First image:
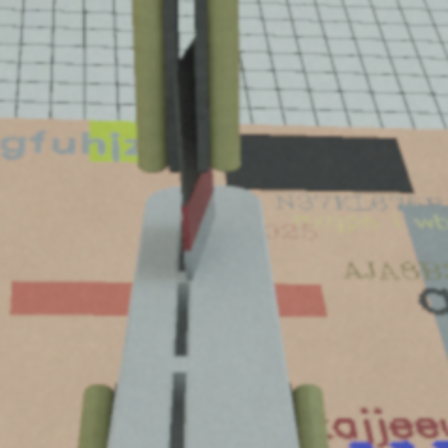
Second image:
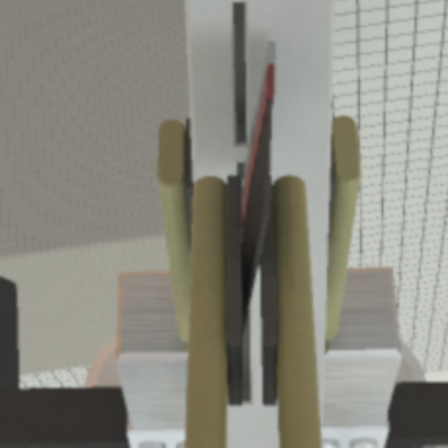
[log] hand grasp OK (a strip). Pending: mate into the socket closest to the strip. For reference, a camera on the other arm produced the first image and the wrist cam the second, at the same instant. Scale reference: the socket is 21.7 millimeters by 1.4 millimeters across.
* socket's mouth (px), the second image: [240, 76]
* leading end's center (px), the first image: [201, 245]
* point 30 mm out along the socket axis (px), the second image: [246, 262]

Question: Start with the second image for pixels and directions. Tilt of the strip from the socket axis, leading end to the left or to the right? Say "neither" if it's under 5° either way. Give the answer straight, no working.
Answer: neither

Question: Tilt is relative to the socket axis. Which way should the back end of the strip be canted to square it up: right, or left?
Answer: It should be canted right.

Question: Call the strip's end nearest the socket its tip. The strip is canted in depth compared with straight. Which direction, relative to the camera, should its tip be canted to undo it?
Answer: Away from the camera

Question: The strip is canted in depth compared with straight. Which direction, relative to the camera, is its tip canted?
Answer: Toward the camera

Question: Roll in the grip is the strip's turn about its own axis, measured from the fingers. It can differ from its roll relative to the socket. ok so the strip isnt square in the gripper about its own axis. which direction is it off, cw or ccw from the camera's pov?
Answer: cw

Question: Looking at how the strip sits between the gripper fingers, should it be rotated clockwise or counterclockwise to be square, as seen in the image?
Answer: Counterclockwise

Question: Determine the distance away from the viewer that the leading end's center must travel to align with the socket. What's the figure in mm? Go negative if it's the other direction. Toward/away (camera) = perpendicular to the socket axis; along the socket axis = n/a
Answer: -4.0

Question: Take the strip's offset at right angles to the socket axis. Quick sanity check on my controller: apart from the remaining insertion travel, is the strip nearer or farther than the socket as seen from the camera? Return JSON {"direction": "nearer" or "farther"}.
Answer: {"direction": "farther"}
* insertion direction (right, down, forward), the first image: [0.00, 0.97, 0.26]
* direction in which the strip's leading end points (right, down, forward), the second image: [0.07, -0.57, 0.82]
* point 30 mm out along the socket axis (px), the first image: [184, 23]
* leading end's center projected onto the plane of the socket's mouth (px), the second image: [259, 101]
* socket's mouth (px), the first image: [185, 241]
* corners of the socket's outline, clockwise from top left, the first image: [181, 216], [191, 216], [189, 270], [178, 270]
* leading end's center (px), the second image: [259, 106]
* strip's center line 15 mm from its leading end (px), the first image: [194, 138]
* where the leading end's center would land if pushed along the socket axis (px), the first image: [201, 252]

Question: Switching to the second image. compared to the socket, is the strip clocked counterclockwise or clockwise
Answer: clockwise
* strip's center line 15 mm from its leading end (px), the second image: [255, 198]

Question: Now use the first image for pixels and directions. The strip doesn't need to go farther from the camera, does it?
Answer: Yes, it does.

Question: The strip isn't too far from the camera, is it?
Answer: No, it isn't.
